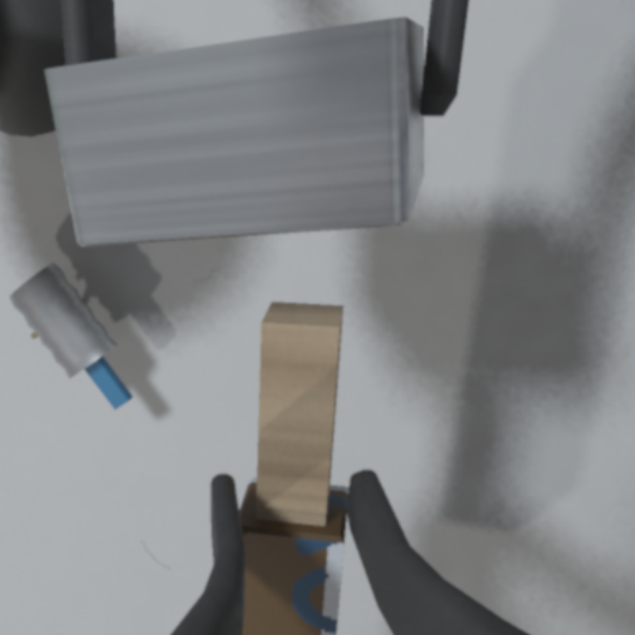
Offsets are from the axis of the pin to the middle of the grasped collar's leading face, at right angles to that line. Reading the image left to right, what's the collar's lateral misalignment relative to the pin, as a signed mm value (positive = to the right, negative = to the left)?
-5 mm
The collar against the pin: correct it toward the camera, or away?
away
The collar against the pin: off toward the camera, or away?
toward the camera
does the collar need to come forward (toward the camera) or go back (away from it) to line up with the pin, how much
back, 2 mm
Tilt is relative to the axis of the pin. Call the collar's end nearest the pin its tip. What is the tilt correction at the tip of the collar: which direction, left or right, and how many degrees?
Left, 7°
